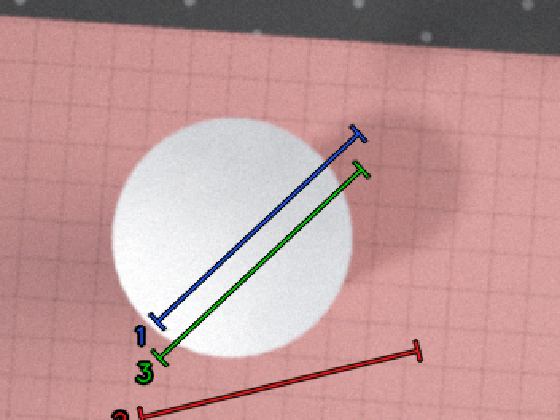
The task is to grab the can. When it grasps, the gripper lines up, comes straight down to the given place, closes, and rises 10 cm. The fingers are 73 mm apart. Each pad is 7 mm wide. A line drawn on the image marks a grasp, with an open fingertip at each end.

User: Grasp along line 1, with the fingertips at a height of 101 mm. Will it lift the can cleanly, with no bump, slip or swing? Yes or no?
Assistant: Yes
